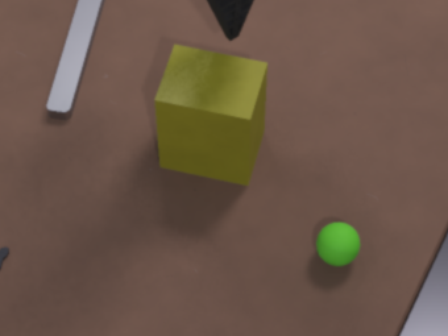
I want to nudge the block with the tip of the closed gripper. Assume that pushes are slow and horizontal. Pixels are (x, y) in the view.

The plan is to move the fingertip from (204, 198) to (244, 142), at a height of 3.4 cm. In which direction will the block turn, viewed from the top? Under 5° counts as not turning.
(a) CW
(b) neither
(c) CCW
c

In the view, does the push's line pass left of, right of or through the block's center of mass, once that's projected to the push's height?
Right of it

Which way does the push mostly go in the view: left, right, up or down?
up
